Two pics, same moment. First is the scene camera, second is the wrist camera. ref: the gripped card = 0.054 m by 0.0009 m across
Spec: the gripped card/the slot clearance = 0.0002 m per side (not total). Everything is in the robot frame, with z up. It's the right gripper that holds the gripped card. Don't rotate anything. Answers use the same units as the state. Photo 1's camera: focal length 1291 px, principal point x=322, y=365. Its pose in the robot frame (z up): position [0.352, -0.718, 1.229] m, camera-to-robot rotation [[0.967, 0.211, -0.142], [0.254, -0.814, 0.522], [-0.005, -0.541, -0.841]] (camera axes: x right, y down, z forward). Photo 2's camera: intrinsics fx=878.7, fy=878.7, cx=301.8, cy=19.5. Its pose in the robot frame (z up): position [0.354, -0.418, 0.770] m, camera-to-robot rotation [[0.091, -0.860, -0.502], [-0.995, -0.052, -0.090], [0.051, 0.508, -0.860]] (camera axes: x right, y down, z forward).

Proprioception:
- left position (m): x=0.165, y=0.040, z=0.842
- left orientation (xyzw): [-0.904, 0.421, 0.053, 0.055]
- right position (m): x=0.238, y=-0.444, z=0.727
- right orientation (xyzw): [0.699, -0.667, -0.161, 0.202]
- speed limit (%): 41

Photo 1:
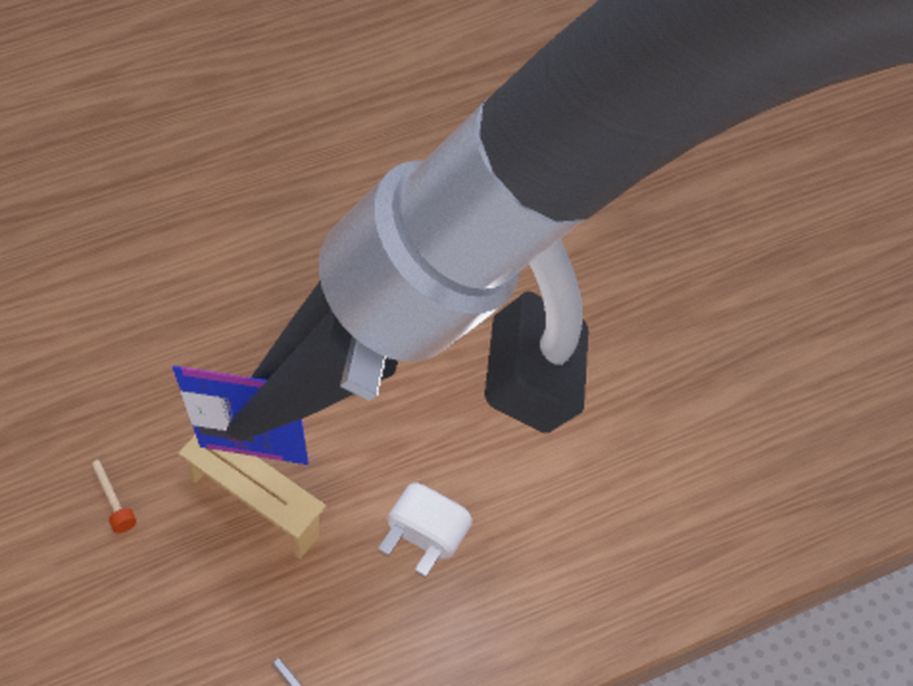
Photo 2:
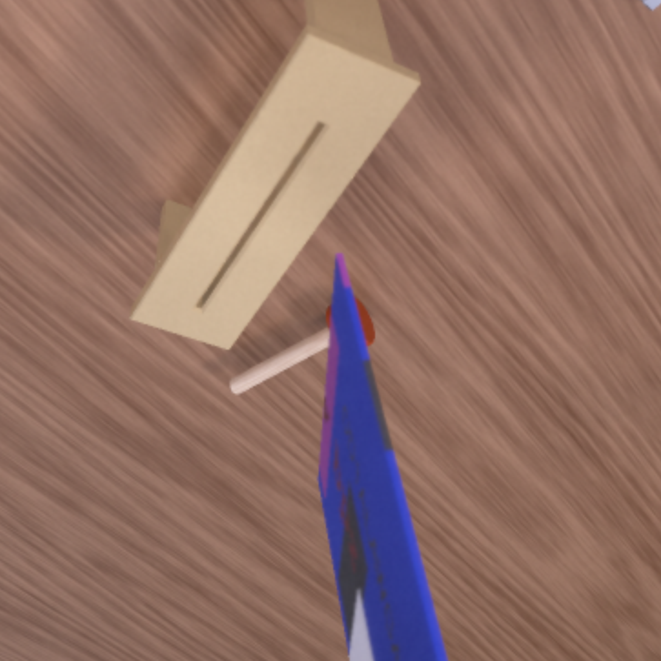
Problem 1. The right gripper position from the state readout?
x=0.238, y=-0.444, z=0.727
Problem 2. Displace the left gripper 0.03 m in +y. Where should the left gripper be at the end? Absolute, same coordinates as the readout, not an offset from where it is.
x=0.165, y=0.070, z=0.842
